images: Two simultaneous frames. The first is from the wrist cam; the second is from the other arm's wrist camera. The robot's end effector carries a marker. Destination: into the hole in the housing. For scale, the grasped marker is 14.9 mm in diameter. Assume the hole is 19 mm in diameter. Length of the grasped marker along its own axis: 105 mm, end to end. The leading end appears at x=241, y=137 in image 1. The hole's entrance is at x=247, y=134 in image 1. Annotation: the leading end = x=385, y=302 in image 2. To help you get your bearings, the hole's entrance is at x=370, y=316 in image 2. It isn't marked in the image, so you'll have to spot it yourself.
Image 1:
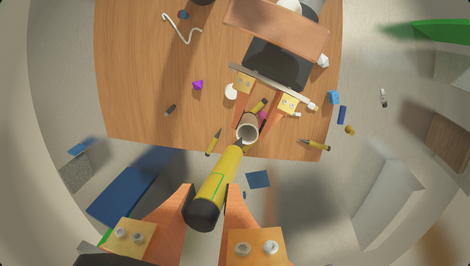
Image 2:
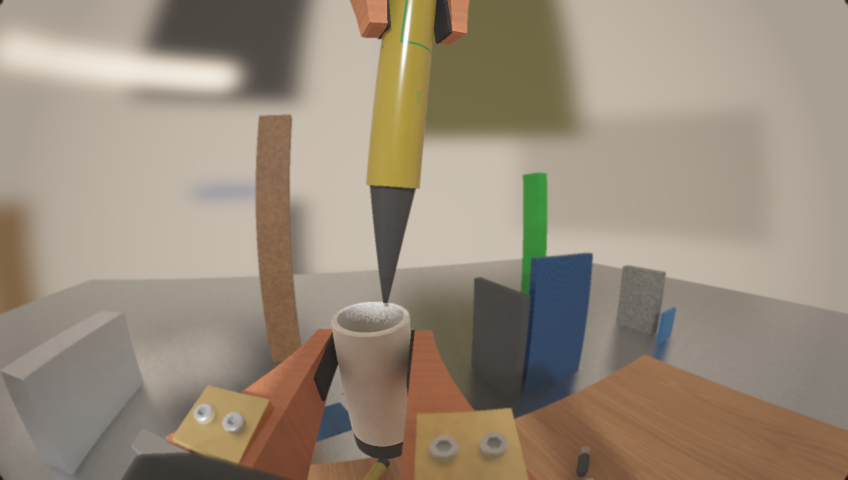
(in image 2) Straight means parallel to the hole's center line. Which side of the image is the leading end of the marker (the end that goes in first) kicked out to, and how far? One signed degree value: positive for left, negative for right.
7°
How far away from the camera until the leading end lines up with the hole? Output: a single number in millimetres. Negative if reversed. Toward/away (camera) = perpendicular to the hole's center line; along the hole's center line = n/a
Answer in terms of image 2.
-4.4
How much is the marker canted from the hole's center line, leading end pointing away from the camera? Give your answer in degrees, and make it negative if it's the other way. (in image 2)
-1
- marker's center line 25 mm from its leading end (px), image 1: x=236, y=148
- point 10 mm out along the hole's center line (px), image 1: x=247, y=138
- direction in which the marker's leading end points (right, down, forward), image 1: [0.22, -0.34, 0.92]
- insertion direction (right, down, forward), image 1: [0.10, -0.34, 0.93]
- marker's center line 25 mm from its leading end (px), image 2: x=390, y=217
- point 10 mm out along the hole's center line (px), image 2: x=367, y=283
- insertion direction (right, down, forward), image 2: [0.03, 0.98, 0.20]
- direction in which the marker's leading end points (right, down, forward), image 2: [-0.08, 0.99, 0.15]
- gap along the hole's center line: 2.0 mm
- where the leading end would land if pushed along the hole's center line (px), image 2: x=385, y=309
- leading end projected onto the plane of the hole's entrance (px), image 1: x=241, y=137
